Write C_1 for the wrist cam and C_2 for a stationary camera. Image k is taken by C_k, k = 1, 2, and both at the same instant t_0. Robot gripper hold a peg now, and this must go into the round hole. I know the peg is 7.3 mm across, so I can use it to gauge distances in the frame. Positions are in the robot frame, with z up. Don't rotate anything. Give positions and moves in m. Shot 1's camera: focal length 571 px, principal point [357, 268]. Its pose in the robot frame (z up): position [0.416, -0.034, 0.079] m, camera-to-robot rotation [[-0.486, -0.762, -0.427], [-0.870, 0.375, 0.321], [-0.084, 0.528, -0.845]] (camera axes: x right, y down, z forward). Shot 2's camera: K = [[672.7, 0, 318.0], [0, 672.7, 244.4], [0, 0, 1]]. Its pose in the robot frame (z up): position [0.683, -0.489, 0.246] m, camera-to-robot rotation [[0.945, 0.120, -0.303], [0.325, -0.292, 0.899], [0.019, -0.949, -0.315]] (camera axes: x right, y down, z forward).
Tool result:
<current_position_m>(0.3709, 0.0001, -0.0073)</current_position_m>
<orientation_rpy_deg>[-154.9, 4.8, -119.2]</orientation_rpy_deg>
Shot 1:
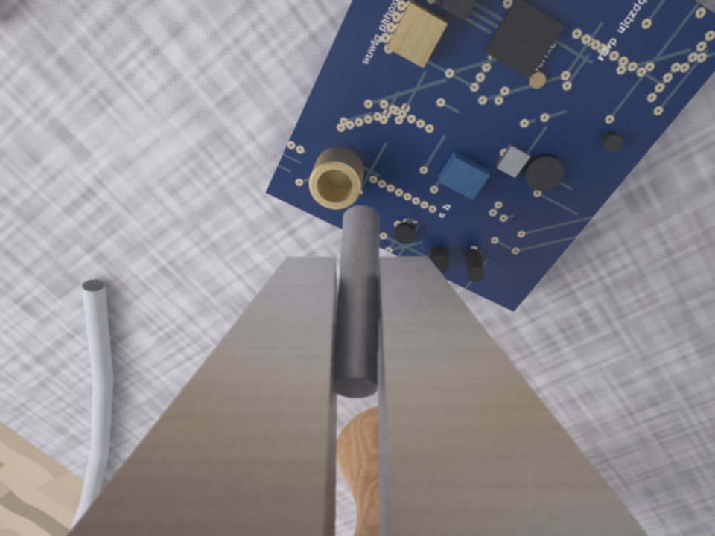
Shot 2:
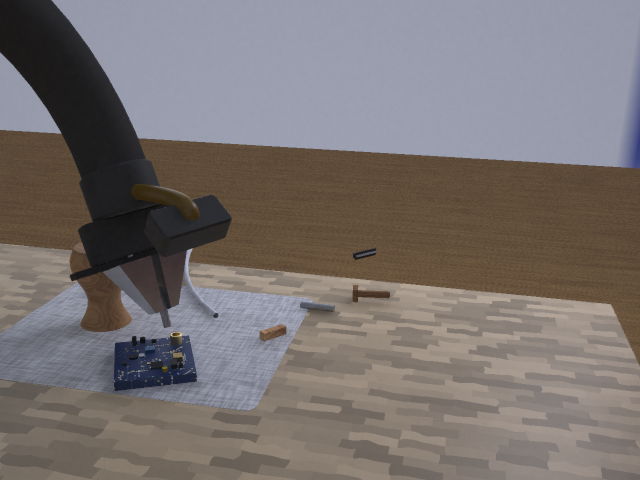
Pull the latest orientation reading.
[-154.9, 4.8, -119.2]
